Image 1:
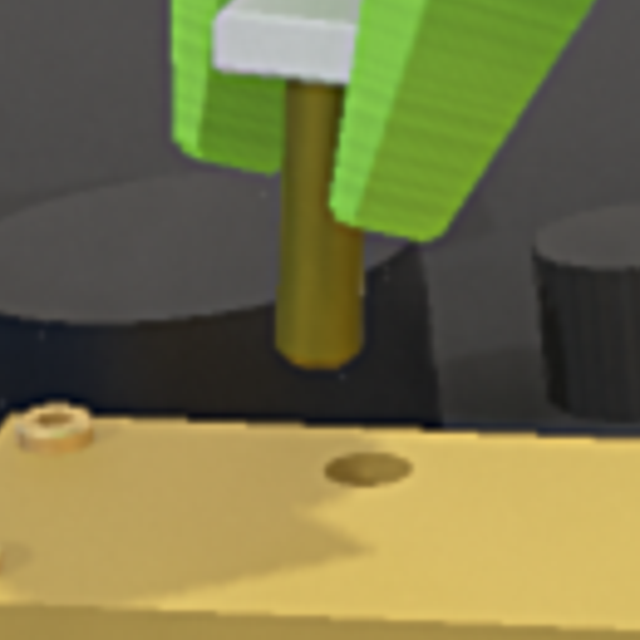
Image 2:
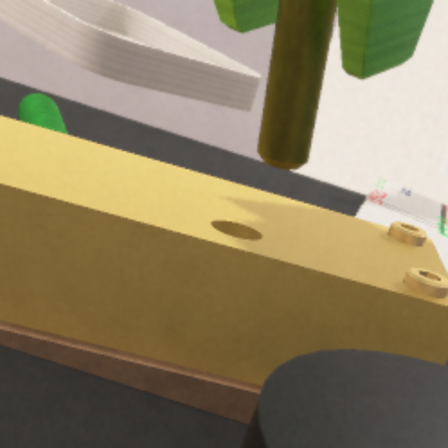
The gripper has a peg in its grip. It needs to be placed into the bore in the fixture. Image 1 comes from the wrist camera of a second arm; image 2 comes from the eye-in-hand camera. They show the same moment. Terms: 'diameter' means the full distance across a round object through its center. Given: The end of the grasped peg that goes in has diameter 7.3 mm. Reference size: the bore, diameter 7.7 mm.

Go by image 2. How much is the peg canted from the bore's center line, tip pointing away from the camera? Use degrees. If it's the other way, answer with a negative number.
2.4
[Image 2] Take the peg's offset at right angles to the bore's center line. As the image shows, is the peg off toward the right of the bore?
Yes
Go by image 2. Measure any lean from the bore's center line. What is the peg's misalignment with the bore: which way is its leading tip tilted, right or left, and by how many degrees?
Right, 4.3 degrees
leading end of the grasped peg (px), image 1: [317, 358]
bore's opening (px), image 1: [368, 469]
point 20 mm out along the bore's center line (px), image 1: [359, 253]
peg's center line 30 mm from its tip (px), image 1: [331, 18]
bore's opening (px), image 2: [236, 229]
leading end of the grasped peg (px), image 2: [281, 164]
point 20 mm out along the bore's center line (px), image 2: [269, 81]
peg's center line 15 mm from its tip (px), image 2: [301, 44]
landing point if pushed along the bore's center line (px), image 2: [263, 237]
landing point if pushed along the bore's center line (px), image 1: [322, 468]
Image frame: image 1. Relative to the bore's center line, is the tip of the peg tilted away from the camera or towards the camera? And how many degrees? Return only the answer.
towards, 1.5 deg
